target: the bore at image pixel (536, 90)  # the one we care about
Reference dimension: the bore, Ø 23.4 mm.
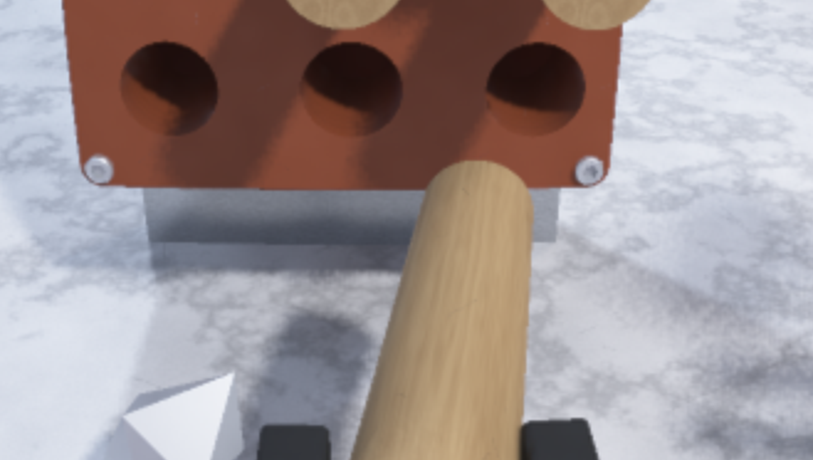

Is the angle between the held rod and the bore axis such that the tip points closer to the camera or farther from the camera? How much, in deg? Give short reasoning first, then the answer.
Tip at (477, 211)
50 mm back along its center line: (452, 364)
If it were straight, that would be at (510, 369)
The difference has a component of 18.1 px closer to the camera
At about 5.26 px/mm, that's 18.1 / 5.26 = 3.4 mm
Its tail end leans asin(3.4 / 50) = 4° that way, so its tip points farther from the camera
=> farther, 4°
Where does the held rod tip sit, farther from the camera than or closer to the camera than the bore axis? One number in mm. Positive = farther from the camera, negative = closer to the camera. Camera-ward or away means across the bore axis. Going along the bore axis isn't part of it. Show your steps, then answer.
Tip at (477, 211), bore at (536, 90)
Gap along the axis ≈ 40.2 mm
Pushed straight in, it lands at (460, 128)
Its miss has a component of 13.2 px farther from the camera
Scale that way ≈ 3.98 px/mm
Offset = 13.2 / 3.98 = 3.3 mm
=> 3.3
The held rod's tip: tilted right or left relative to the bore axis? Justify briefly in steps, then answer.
Tip at (477, 211)
50 mm back along its center line: (452, 364)
If it were straight, that would be at (510, 369)
The difference has a component of 53.2 px left
At about 6.74 px/mm, that's 53.2 / 6.74 = 7.9 mm
Its tail end leans asin(7.9 / 50) = 9° that way, so its tip points right
=> right
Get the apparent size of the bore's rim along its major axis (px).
101 px
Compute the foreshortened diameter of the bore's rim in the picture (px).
92 px
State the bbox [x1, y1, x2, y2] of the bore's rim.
[485, 42, 585, 136]
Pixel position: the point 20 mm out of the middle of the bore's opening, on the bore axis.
(550, 124)
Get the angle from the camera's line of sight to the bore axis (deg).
23°
